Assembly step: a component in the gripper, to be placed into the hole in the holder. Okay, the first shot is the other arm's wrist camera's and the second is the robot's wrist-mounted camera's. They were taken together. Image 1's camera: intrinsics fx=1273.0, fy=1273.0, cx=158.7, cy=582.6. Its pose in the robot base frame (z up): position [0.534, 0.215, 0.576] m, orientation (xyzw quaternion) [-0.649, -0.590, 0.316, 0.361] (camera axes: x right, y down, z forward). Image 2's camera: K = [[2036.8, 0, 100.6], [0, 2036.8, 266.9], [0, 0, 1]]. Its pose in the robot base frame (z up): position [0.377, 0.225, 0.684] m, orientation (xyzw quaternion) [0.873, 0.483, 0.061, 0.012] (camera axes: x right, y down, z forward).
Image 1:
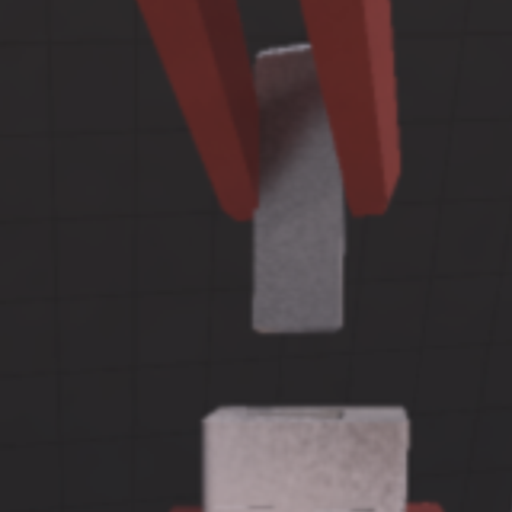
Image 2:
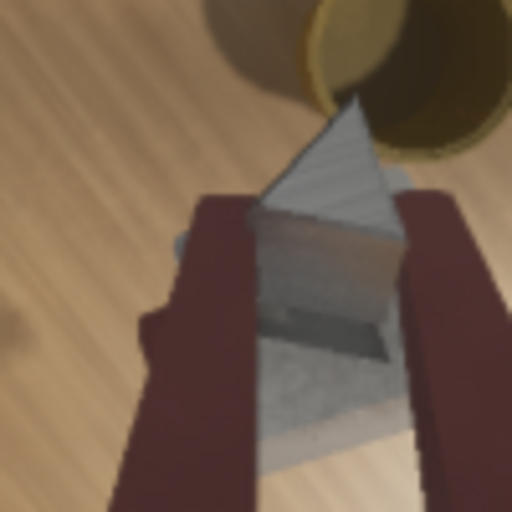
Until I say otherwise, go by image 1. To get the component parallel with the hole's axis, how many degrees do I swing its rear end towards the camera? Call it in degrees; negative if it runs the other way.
0
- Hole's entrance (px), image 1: (307, 414)
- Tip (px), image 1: (311, 332)
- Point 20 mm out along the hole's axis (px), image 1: (310, 224)
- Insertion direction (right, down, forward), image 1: [0.01, 0.98, 0.21]
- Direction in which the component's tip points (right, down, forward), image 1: [0.01, 0.98, 0.21]
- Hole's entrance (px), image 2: (321, 303)
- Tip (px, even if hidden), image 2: (325, 275)
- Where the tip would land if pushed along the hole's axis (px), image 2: (323, 298)
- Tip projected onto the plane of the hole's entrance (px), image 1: (309, 414)
